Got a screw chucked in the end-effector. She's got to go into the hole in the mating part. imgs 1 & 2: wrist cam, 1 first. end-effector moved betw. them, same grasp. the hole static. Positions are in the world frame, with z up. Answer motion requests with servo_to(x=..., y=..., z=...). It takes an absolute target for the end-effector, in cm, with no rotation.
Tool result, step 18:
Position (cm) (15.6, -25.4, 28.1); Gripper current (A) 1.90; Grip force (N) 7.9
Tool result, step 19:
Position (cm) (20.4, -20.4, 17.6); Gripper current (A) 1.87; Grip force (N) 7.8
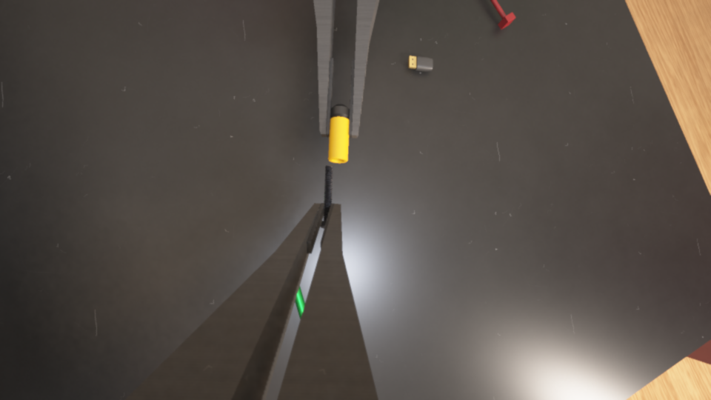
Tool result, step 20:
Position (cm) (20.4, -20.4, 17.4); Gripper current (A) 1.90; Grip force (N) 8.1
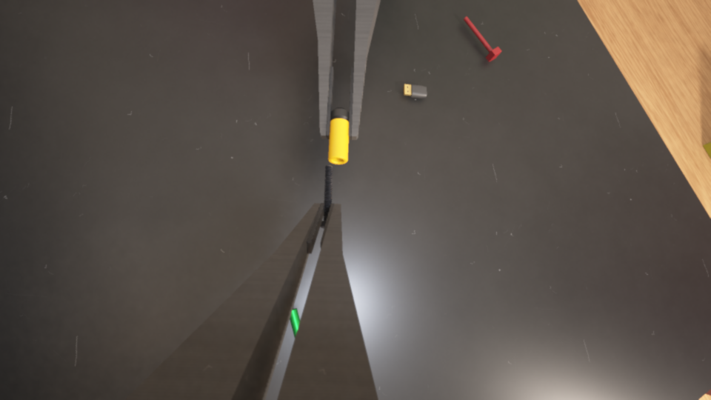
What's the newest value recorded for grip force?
8.1 N
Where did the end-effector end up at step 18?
(15.6, -25.4, 28.1)
